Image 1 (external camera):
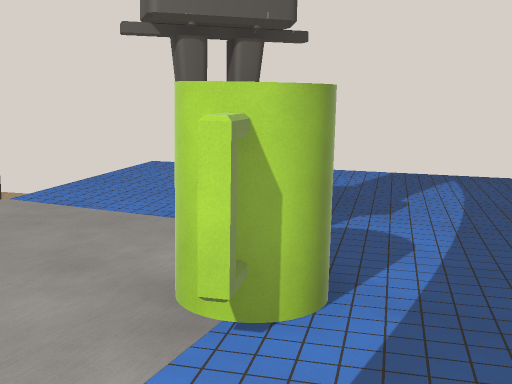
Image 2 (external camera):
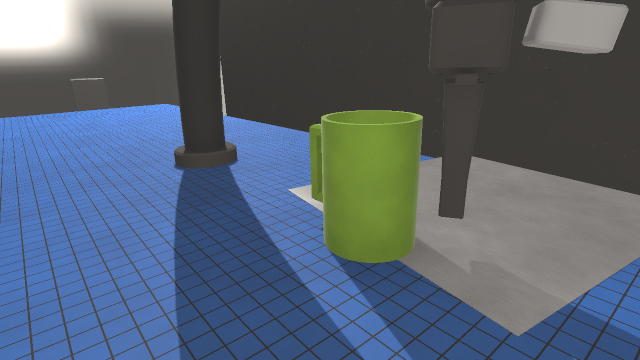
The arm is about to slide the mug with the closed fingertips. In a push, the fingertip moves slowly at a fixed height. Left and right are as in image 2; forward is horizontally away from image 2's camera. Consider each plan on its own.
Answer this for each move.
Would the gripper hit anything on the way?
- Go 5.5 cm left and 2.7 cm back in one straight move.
Yes
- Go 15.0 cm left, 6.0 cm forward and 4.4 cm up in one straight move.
Yes
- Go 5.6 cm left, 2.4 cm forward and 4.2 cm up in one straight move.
Yes
